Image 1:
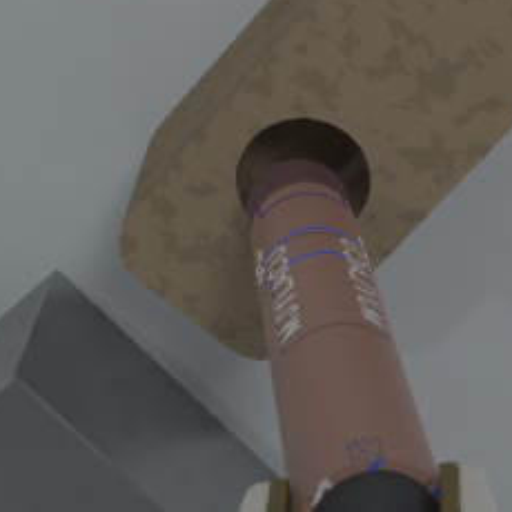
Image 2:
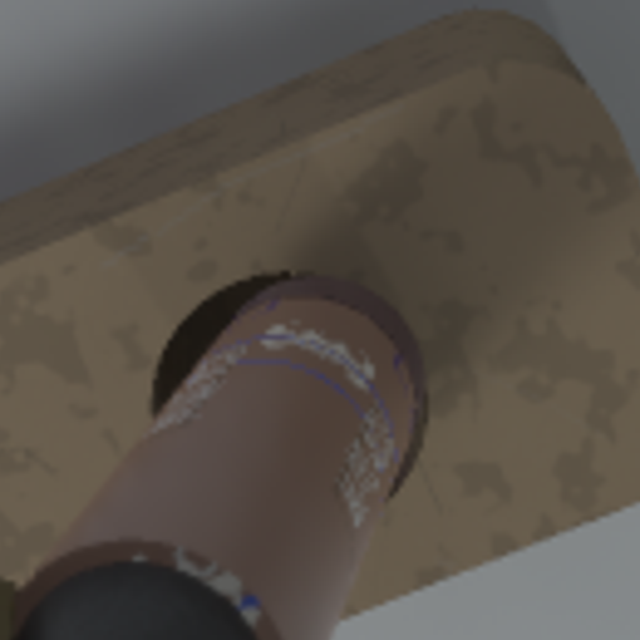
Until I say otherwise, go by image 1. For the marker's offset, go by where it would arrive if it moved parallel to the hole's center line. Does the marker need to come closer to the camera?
Yes.

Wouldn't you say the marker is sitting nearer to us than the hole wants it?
No

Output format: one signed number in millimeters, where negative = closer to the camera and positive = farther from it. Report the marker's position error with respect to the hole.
4

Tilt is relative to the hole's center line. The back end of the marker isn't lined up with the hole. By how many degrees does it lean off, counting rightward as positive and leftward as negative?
+8°

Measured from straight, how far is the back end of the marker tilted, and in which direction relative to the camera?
2°, toward the camera

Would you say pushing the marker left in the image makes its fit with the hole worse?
Yes

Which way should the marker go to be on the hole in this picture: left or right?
right
